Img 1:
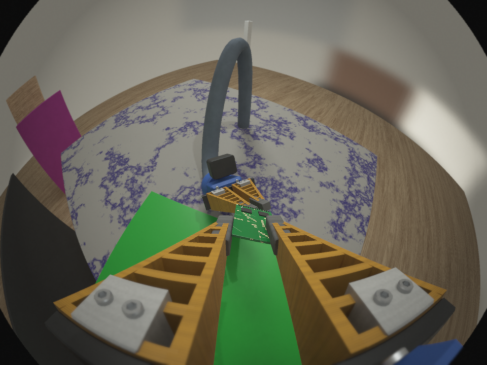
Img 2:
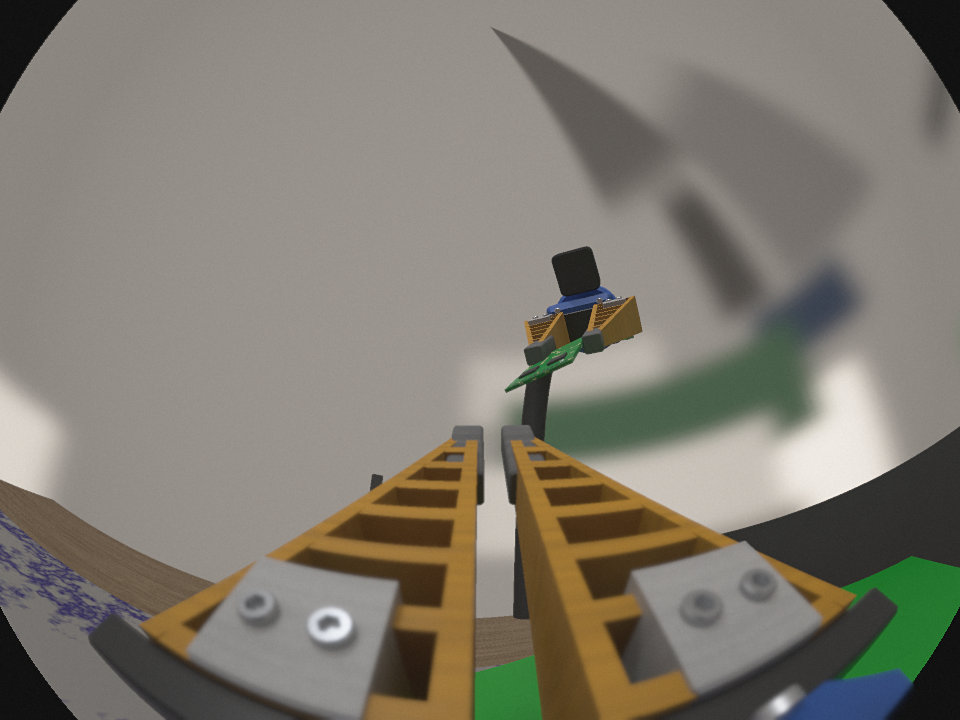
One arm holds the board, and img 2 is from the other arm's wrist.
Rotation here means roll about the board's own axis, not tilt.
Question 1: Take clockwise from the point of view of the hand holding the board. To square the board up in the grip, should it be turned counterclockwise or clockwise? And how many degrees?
14° counterclockwise

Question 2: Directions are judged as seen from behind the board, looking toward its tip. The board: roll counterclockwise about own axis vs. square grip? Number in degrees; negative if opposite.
-14

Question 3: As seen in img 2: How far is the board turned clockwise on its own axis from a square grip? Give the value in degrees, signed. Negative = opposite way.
-14

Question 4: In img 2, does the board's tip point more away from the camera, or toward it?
Toward
